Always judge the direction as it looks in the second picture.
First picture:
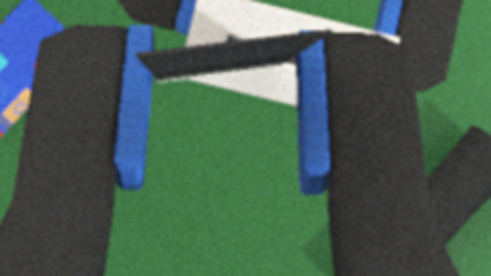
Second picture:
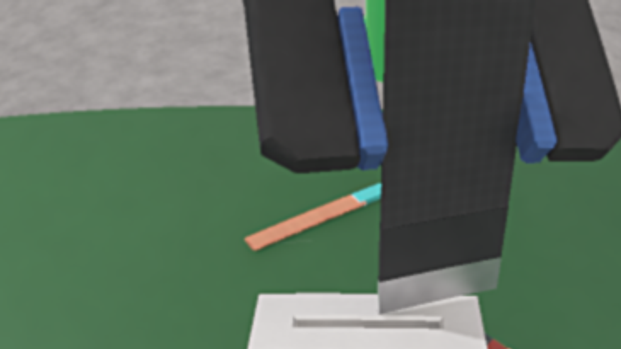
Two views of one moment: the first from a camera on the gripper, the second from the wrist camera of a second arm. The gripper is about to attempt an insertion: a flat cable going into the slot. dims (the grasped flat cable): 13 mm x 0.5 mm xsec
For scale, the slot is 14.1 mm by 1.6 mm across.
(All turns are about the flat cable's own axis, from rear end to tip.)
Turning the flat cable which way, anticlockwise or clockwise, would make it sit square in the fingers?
Clockwise
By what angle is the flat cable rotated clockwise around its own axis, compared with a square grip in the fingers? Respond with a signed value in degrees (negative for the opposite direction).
-9
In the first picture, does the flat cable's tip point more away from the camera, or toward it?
Away
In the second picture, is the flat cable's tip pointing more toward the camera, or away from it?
Away
